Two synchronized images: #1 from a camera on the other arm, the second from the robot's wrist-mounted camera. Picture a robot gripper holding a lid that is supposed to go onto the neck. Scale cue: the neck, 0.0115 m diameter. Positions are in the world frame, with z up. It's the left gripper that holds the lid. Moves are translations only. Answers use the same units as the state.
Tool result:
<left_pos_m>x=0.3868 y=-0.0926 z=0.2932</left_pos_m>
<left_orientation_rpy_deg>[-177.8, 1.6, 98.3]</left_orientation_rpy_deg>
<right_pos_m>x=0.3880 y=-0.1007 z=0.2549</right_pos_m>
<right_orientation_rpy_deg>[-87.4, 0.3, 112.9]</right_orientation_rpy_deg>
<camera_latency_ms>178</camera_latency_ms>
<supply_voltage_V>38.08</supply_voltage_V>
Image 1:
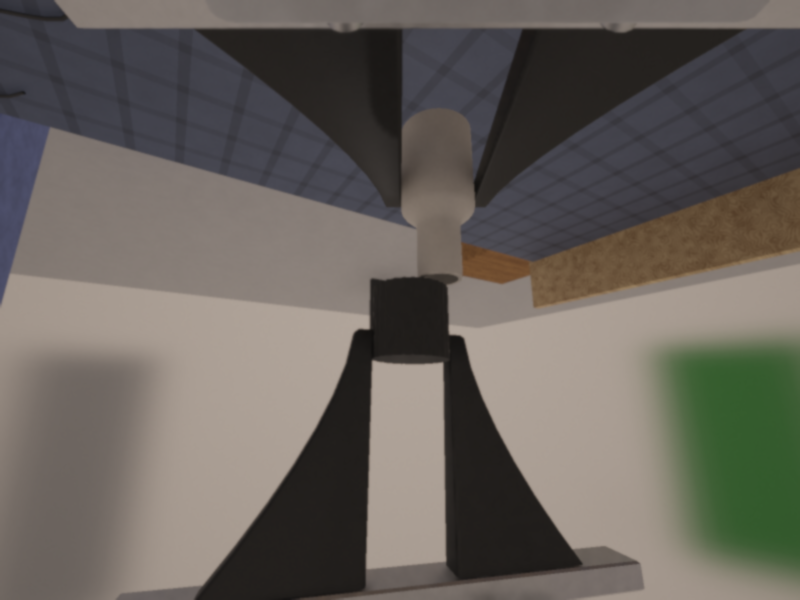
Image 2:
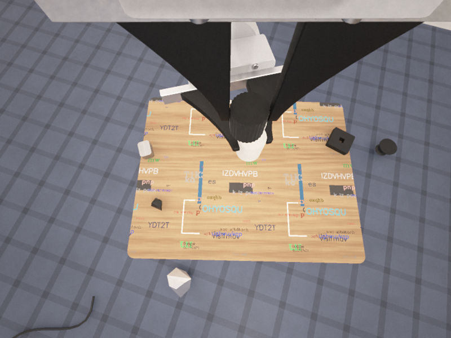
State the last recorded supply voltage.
38.08 V
